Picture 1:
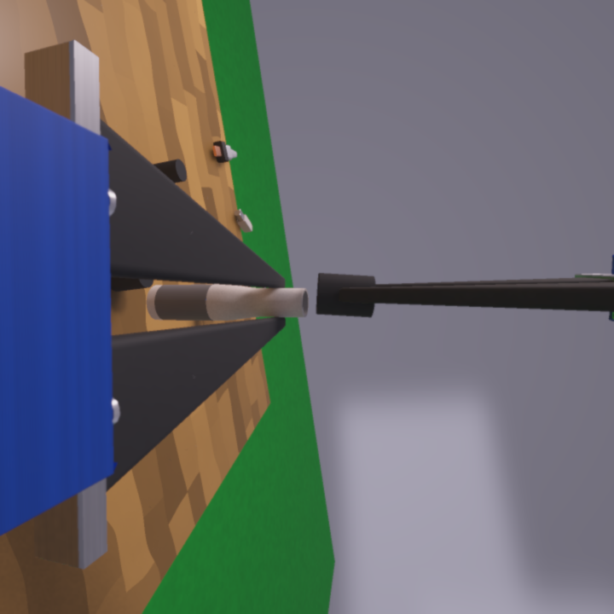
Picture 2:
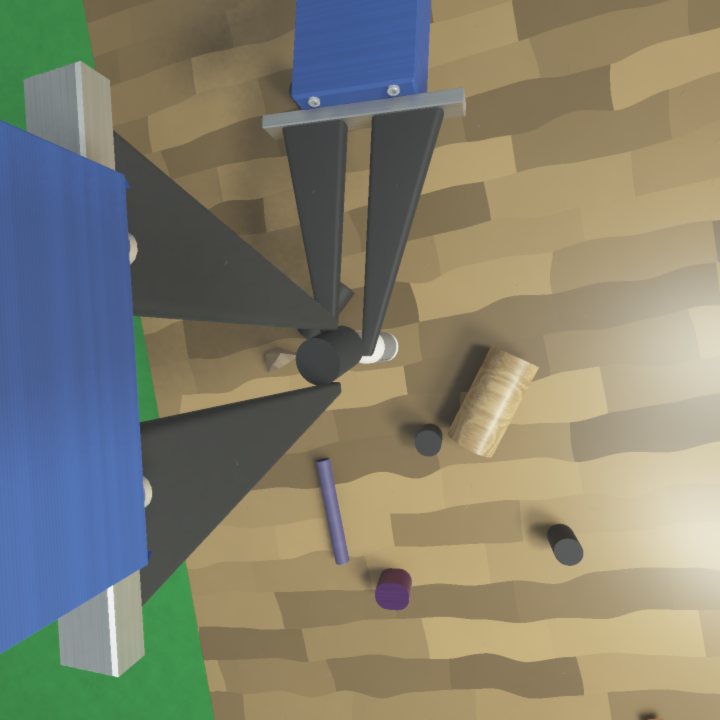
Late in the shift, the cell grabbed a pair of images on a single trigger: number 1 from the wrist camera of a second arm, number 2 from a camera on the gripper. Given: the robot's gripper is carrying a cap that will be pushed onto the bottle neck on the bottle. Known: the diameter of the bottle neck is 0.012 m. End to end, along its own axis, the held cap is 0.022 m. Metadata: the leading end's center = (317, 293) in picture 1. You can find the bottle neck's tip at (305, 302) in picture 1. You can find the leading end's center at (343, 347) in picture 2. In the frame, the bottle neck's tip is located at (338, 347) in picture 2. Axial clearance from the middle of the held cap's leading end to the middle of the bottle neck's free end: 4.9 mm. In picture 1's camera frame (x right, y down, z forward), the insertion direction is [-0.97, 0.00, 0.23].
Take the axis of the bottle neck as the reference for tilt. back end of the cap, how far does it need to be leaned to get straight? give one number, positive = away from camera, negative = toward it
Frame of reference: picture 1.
-13°
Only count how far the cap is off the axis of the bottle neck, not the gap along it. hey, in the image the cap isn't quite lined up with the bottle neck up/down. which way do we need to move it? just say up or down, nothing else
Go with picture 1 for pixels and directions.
down
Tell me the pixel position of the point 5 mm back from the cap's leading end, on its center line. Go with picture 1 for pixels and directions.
(329, 294)
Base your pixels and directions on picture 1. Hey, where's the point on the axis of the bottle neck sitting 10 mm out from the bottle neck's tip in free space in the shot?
(329, 302)
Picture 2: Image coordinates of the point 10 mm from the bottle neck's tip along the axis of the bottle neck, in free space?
(329, 347)
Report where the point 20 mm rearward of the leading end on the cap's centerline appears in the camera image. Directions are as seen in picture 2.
(320, 360)
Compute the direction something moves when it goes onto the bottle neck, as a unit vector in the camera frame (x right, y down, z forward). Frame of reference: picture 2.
[0.31, -0.03, 0.95]
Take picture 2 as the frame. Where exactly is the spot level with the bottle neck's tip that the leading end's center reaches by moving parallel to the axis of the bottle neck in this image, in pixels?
(347, 347)
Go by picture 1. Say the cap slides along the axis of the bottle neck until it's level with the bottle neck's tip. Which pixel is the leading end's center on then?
(305, 293)
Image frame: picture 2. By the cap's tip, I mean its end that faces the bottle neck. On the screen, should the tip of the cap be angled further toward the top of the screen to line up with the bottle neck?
No
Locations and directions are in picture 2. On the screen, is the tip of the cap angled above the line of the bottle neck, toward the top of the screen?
Yes
